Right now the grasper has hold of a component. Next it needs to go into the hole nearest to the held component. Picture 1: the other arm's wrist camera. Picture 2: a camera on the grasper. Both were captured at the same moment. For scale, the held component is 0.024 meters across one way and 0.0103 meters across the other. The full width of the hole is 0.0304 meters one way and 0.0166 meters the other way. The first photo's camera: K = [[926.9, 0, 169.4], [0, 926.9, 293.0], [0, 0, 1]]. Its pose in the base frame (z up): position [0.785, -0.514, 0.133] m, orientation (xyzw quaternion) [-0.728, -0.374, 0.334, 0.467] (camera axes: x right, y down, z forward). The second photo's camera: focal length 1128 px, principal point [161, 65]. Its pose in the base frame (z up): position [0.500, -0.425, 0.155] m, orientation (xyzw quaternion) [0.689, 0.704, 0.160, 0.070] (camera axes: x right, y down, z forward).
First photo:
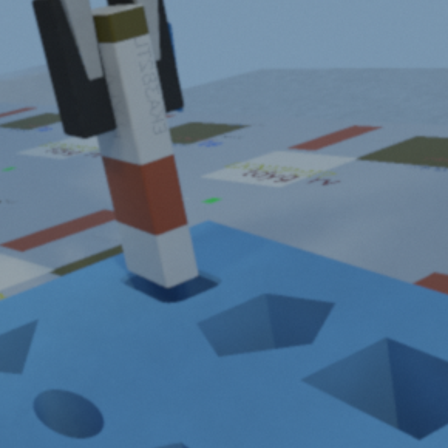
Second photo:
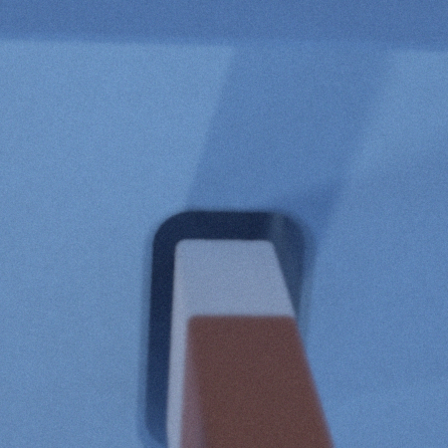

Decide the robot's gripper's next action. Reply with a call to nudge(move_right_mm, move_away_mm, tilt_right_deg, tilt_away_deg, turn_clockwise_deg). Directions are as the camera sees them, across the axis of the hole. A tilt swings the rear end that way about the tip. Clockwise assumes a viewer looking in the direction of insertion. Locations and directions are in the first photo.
nudge(1.5, -1.0, 0, 0, 0)
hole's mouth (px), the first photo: [169, 280]
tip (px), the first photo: [162, 272]
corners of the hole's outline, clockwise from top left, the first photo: [118, 278], [167, 259], [223, 282], [171, 304]
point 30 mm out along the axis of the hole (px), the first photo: [146, 177]
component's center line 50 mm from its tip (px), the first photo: [123, 95]
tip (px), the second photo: [218, 339]
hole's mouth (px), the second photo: [224, 339]
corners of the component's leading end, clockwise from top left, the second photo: [176, 238], [273, 239], [258, 433], [166, 432]
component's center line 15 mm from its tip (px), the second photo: [234, 425]
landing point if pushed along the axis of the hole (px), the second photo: [216, 327]
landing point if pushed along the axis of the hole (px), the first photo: [163, 280]
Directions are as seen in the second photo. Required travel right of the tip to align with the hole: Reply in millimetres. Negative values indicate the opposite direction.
+0.6
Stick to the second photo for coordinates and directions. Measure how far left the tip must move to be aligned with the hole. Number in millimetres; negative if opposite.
-0.6
